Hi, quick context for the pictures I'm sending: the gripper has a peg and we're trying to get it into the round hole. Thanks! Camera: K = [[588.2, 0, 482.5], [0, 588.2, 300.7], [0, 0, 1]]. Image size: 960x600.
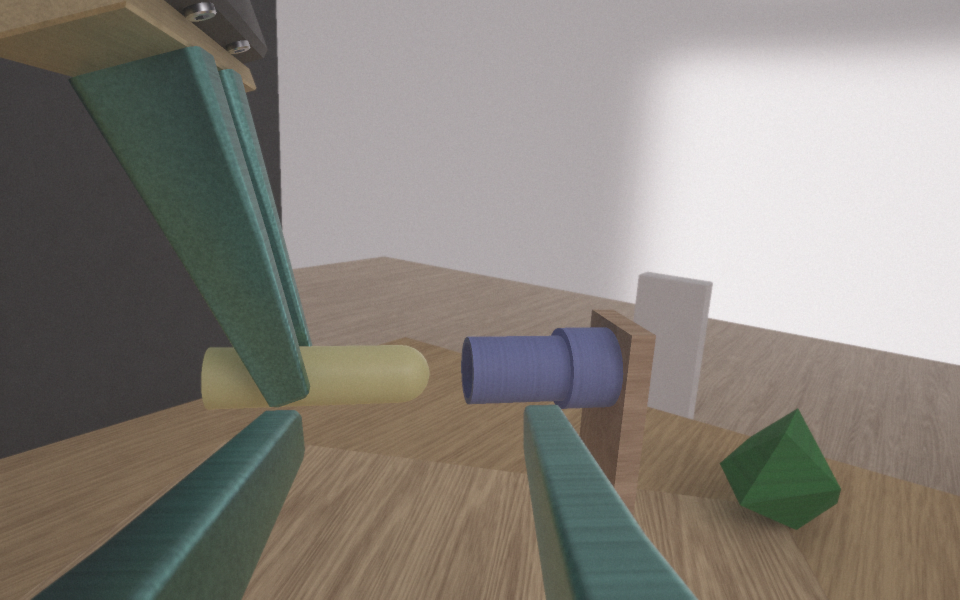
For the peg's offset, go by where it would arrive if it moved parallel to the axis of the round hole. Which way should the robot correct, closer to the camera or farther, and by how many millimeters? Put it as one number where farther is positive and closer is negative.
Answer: +3.7 mm

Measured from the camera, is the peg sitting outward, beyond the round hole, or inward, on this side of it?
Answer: Inward

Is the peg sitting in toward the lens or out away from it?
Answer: in
